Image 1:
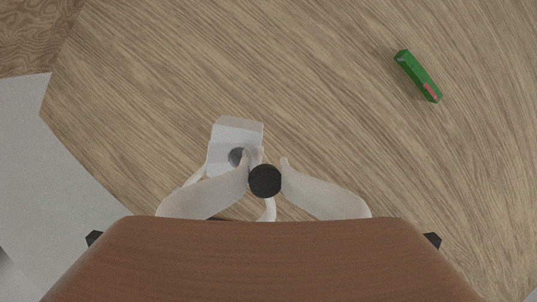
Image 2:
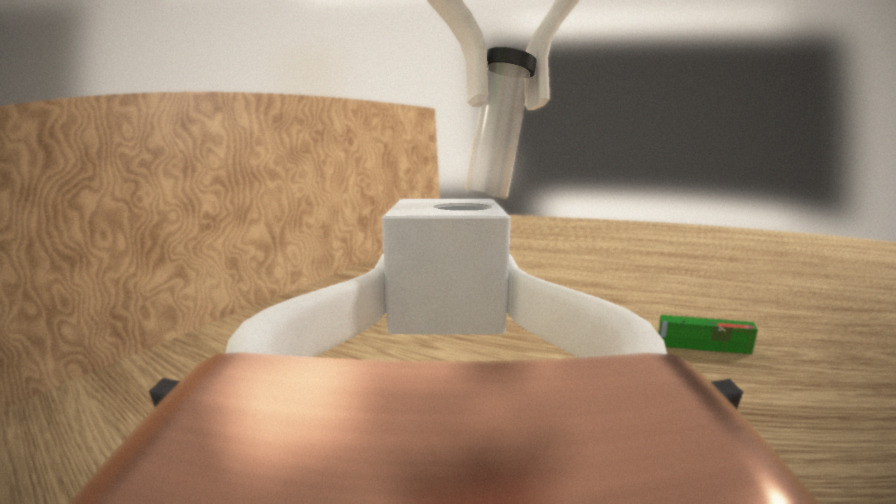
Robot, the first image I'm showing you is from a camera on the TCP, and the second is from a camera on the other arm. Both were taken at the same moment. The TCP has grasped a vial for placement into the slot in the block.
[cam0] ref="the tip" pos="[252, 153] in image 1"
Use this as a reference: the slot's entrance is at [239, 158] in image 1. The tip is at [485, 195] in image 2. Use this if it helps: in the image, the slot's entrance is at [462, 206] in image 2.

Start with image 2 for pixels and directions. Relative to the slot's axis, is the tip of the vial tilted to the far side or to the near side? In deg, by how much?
5° to the near side

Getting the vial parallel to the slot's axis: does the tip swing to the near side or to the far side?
far side

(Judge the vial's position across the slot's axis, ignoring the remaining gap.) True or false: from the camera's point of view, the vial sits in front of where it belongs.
False

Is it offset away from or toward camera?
Away

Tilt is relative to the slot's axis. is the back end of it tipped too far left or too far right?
right

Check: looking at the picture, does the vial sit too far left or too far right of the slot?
Too far right

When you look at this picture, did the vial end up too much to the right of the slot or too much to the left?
right
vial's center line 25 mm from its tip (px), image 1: [257, 165]
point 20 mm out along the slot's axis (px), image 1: [237, 169]
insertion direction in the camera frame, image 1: [-0.01, -0.33, 0.95]
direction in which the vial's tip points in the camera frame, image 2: [-0.18, 0.97, 0.17]
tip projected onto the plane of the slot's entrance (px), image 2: [485, 204]
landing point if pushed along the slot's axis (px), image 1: [252, 152]

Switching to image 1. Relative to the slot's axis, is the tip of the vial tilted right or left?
left

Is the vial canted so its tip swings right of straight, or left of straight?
Left
